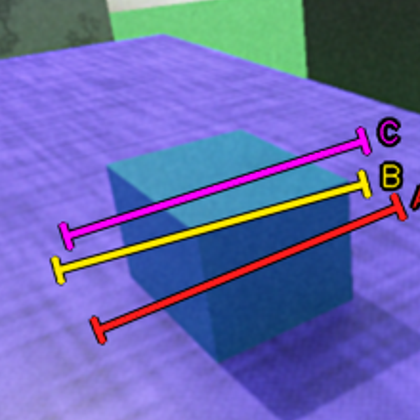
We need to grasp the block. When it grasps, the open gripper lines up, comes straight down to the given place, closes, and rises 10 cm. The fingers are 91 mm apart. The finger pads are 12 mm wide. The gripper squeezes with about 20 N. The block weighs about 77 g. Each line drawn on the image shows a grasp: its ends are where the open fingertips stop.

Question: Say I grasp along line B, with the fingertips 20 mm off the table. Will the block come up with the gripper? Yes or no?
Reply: Yes
